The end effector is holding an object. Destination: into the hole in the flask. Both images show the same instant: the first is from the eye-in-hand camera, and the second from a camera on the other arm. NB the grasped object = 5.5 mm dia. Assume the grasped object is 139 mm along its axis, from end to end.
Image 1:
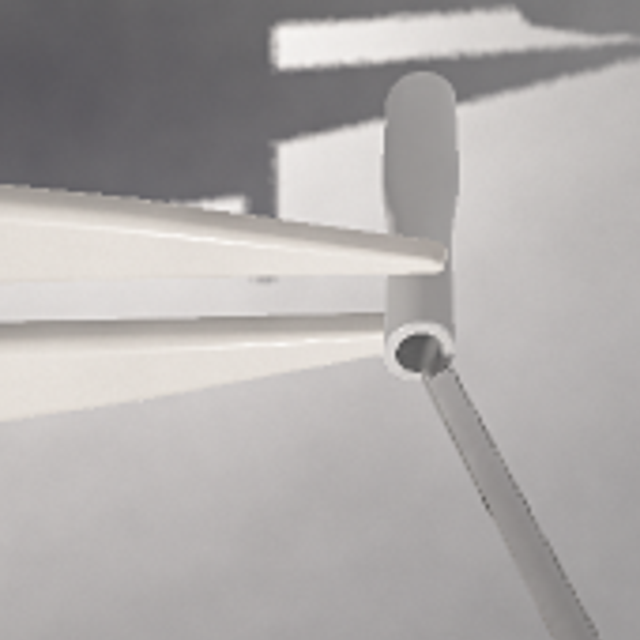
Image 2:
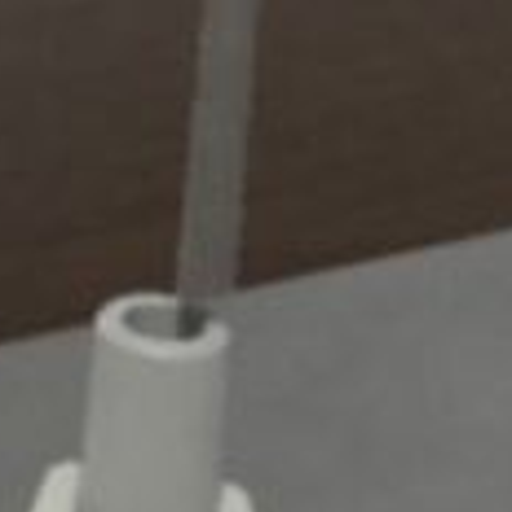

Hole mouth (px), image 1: (419, 352)
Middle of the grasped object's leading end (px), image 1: (436, 371)
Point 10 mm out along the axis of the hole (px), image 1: (419, 391)
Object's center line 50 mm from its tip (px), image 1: (546, 581)
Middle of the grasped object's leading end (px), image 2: (203, 303)
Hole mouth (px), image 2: (163, 322)
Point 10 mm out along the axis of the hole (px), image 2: (174, 199)
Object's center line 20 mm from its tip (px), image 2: (225, 64)
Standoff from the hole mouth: 0.0010 m
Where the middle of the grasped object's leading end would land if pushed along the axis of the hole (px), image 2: (202, 315)
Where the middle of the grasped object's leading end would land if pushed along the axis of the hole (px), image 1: (436, 367)
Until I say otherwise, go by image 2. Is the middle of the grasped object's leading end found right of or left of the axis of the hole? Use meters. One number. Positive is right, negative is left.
0.0036
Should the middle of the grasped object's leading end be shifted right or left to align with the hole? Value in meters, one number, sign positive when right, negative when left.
-0.0036
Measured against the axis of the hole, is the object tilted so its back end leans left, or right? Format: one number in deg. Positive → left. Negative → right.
-1
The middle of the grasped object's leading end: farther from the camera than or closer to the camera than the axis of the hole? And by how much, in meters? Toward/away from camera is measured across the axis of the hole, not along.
Farther, 0.0026 m
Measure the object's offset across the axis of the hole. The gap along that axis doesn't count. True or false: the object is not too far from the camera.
False
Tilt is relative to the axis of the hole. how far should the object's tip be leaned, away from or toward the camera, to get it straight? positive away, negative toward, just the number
+17°
